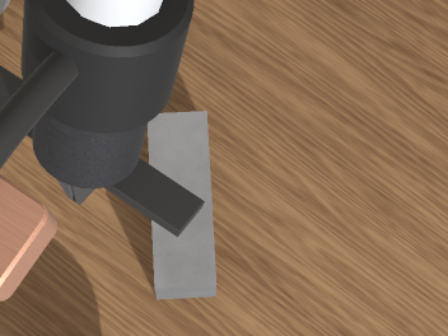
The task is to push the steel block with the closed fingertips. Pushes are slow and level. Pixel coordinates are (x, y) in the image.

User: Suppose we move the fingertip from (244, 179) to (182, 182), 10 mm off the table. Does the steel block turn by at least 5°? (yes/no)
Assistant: yes
